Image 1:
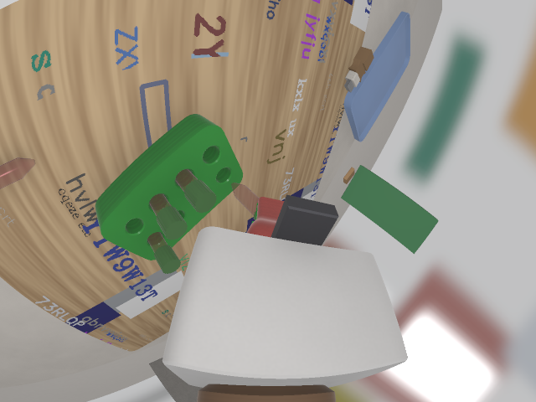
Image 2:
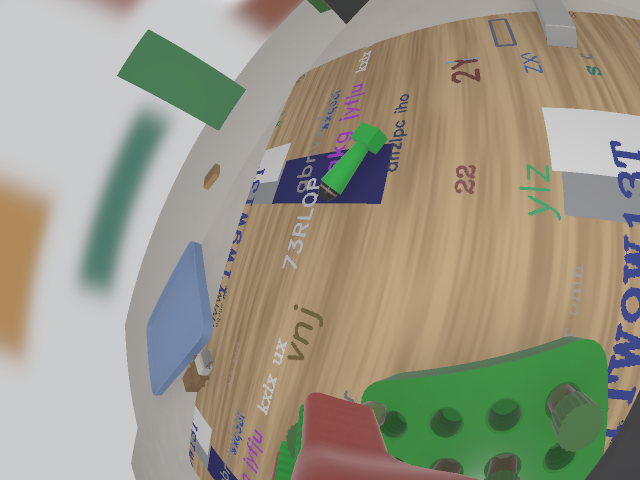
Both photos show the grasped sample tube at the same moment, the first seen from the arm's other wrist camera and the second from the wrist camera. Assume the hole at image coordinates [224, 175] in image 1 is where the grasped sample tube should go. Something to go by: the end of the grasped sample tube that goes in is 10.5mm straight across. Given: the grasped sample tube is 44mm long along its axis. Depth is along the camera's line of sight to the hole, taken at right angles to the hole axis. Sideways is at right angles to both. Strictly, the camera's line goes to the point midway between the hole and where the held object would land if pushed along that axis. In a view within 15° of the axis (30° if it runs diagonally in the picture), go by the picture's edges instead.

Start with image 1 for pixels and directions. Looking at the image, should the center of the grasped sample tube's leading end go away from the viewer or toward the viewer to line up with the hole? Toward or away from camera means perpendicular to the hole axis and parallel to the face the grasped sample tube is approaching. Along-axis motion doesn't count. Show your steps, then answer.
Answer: Image 1: tip at [232, 183], hole at [224, 175]
Image 2: tip at [383, 408], hole at [391, 425]
Let g be the gap along the axis, d the offset away from image 1's camera, and s the offset downward in image 1
s ≈ 0.2 mm
In image 1 it looks 8.2 mm out along the axis: 0.75 g + 0.66 d = 8.2
In image 2 it looks -7.5 mm across the axis (down is positive): -0.9 d + 0.43 s = -7.5
Solving: g = 3.5 mm, d = 8.4 mm
So: toward
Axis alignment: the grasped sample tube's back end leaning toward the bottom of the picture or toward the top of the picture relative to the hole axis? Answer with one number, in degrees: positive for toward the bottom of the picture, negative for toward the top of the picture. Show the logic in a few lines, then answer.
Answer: Tip at [232, 183]
20 mm back along its center line: [250, 201]
If it were straight, that would be at [251, 200]
The difference has a component of 1.1 px toward the bottom of the picture
At about 1.55 px/mm, that's 1.1 / 1.55 = 0.7 mm
Its back end leans asin(0.7 / 20) = 2° that way, so its tip points toward the top of the picture
So: 2
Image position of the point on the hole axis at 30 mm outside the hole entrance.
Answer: [252, 201]
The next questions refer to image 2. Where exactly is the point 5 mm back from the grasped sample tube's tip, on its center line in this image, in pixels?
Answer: [377, 411]
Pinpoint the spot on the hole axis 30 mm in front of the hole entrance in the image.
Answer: [347, 453]
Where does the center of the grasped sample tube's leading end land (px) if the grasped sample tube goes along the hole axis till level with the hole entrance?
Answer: [387, 405]
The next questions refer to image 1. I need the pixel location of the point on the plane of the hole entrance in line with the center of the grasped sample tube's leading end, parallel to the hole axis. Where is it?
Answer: [229, 181]
